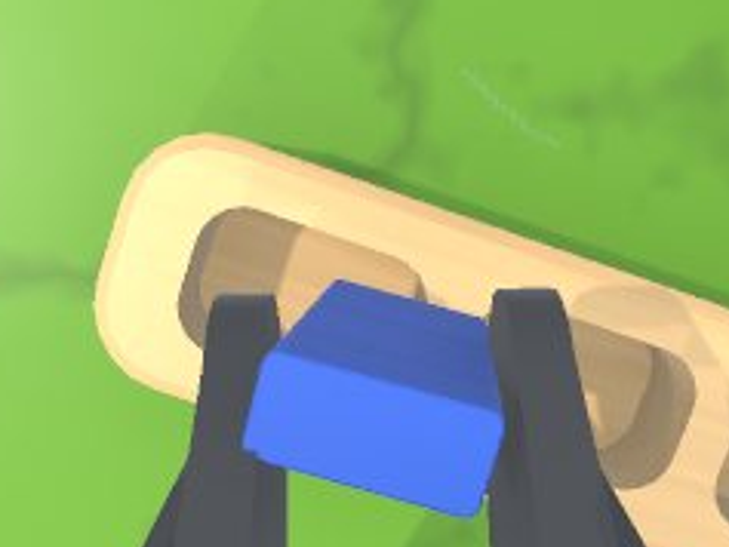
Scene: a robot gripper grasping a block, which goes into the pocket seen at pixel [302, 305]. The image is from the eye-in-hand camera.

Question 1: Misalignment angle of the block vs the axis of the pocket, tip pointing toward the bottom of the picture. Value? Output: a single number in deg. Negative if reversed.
-1.2
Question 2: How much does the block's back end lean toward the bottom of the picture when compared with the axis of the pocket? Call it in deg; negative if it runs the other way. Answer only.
1.2
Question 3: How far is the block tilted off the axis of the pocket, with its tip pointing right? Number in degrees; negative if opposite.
5.4
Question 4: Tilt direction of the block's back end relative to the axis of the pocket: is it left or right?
left
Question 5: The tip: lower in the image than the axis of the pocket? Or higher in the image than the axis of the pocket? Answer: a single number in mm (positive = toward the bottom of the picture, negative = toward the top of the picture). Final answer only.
2.7
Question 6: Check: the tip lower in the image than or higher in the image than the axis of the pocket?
lower
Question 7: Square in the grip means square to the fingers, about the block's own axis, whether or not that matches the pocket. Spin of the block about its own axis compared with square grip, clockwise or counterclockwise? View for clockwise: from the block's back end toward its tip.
clockwise
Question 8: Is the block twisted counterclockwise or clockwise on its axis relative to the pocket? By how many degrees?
4.1° counterclockwise
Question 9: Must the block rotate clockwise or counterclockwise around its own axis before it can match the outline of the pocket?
clockwise
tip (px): (401, 334)
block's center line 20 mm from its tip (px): (388, 376)
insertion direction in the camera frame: [0.00, -0.18, 0.98]
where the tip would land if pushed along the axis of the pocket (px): (400, 332)
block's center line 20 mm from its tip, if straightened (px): (413, 371)
